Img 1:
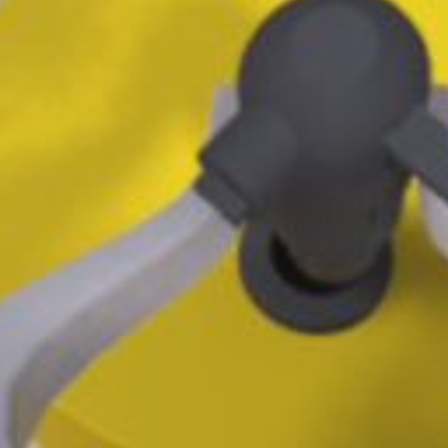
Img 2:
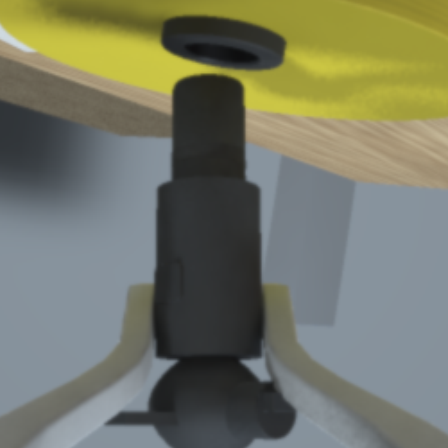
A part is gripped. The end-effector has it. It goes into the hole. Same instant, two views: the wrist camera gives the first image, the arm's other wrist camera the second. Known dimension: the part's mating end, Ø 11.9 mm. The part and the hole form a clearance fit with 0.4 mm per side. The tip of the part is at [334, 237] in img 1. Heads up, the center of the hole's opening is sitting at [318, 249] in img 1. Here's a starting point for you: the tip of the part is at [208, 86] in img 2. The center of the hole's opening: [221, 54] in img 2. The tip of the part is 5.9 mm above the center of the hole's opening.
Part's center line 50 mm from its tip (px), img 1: [334, 86]
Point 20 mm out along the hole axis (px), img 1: [342, 175]
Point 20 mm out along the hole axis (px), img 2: [202, 172]
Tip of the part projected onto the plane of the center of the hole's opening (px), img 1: [327, 257]
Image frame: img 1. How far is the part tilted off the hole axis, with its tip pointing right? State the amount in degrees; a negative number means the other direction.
6
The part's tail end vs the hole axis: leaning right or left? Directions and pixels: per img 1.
Left
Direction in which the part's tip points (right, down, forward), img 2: [0.00, -0.97, 0.26]
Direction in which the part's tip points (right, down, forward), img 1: [0.00, 0.49, 0.87]
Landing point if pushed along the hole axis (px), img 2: [214, 52]
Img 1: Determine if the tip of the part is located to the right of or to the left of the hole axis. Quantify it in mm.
Right, 1.5 mm
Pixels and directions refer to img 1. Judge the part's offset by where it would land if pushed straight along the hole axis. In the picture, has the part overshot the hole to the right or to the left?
It has overshot to the right.
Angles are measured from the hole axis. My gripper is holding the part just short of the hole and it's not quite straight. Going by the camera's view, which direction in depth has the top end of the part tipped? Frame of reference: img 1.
Toward the camera
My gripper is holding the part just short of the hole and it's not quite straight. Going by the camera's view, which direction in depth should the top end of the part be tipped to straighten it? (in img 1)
Away from the camera
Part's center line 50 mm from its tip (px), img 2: [208, 395]
